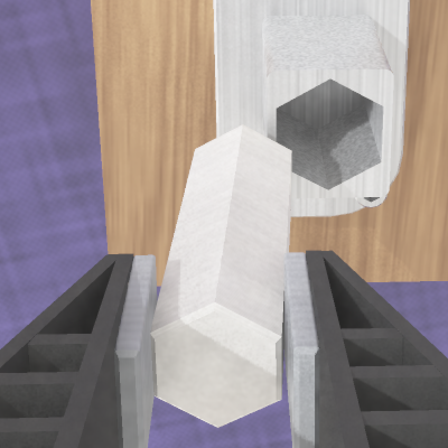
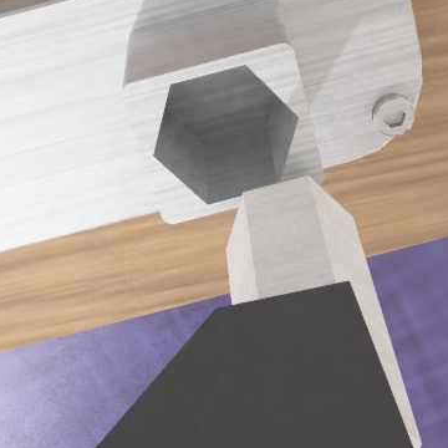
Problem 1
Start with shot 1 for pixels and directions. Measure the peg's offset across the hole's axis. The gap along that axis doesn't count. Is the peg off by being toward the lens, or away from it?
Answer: Away from the lens, 3 mm.
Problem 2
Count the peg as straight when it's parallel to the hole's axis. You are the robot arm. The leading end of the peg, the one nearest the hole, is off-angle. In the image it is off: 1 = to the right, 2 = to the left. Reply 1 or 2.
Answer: 1
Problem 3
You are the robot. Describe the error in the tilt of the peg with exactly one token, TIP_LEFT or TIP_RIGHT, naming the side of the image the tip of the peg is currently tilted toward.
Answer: TIP_RIGHT
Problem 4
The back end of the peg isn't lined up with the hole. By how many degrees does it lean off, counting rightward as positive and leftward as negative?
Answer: -4°
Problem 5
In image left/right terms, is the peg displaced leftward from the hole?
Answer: Yes
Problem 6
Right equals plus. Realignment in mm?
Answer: 13 mm
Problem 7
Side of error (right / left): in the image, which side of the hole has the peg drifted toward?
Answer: Left
